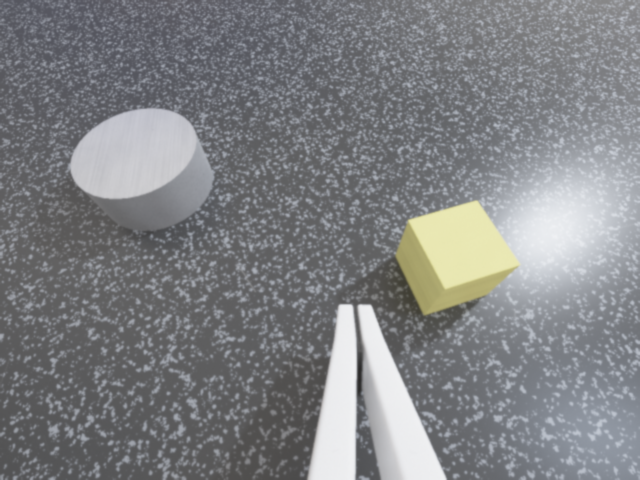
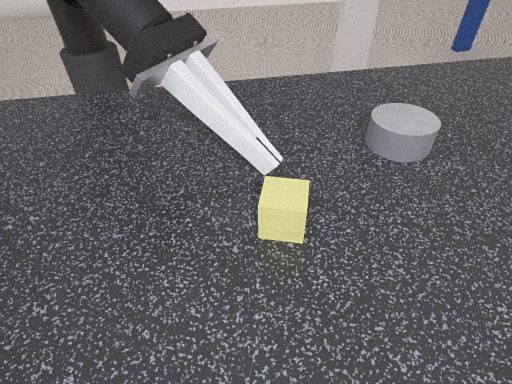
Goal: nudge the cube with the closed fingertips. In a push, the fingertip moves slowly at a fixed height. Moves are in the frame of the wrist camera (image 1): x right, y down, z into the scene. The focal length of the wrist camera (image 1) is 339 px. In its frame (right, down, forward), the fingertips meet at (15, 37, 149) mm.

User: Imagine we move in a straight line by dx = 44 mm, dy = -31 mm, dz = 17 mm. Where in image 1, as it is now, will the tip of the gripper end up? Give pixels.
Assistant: (440, 252)

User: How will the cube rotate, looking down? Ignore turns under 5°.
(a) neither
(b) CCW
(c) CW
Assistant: c
